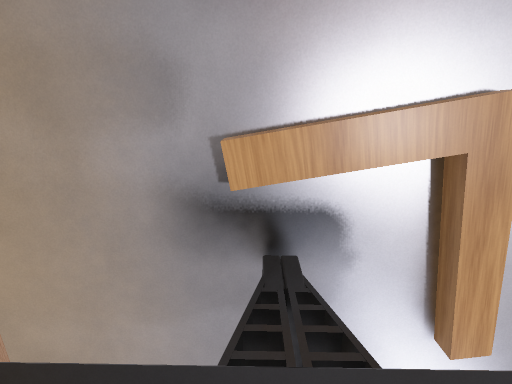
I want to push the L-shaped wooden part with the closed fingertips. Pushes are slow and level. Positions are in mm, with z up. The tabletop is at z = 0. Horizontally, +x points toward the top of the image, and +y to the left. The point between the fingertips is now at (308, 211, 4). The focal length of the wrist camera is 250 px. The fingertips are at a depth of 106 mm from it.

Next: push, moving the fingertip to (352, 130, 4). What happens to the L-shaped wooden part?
It slides along with almost no turn.

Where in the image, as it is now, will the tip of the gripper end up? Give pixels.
(503, 164)

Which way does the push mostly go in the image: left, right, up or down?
right

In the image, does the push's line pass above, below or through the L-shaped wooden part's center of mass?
Through it

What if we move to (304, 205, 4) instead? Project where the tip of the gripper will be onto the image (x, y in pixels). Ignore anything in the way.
(293, 274)
